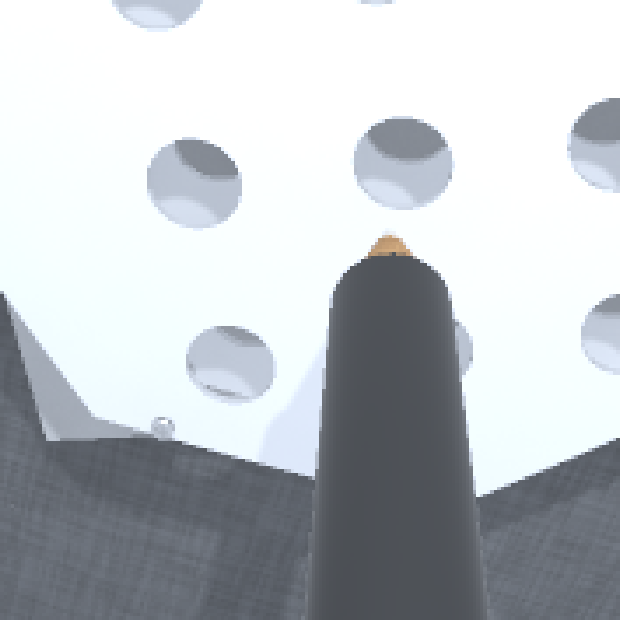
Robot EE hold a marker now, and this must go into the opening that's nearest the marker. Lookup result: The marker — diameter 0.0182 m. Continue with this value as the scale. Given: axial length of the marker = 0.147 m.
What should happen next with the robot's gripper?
Tilt the marker's back end 3° left and 5° to the far side, pivoting on its leading end. Move the marker 1 mm right and 2 mm to the near side. Then push it straight in.

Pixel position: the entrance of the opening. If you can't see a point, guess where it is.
[402, 164]

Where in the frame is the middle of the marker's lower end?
[389, 233]

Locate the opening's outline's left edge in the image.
[353, 157]

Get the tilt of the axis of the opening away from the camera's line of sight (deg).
22

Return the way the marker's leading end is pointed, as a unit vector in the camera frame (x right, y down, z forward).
[0.01, -0.37, 0.93]

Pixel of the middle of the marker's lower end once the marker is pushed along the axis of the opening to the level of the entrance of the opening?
[398, 171]

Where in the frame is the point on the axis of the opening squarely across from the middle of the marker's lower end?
[394, 225]
